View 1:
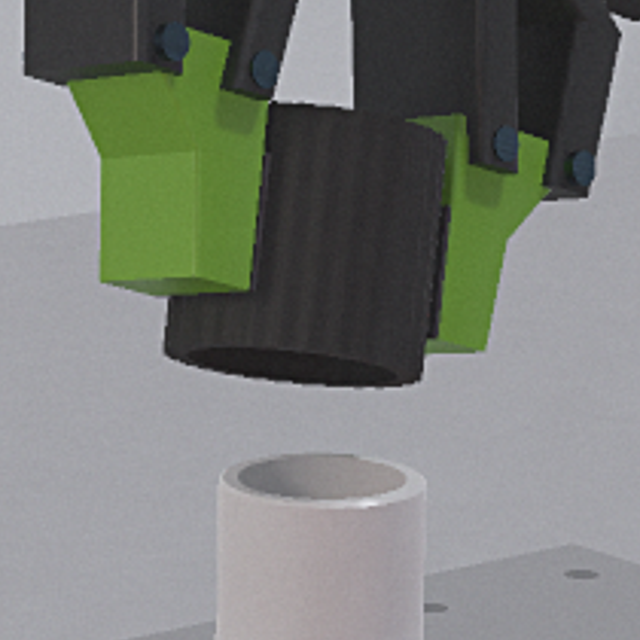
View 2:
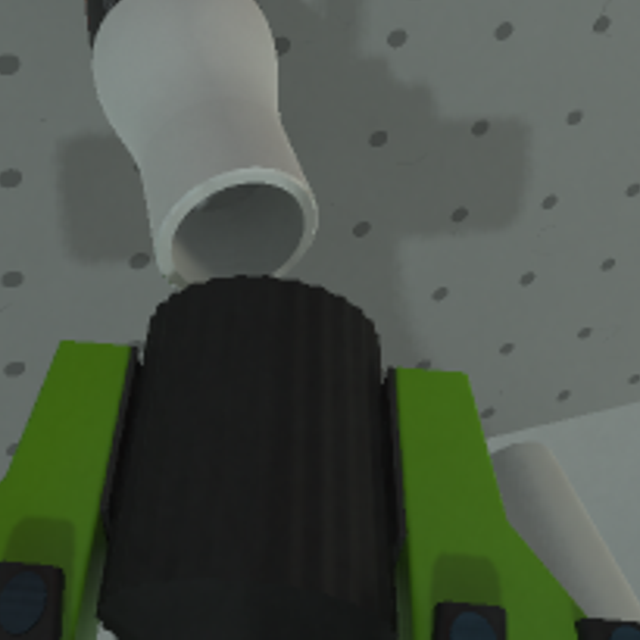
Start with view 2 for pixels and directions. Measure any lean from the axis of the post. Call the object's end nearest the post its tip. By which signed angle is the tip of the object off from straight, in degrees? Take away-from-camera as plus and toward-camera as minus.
-7°

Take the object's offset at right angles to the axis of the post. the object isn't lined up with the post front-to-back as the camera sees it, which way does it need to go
forward, toward the camera

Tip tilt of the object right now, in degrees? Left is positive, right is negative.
-21°

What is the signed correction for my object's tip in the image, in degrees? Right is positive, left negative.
-21°
